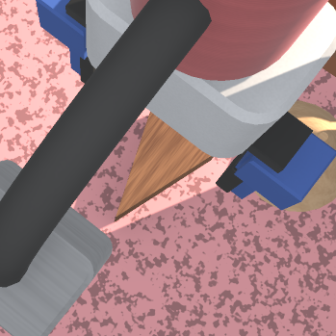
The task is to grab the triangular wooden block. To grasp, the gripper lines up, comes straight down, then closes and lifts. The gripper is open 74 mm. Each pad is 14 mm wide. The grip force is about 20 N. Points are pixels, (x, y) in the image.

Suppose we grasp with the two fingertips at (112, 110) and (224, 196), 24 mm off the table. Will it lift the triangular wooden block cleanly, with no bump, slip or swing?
No
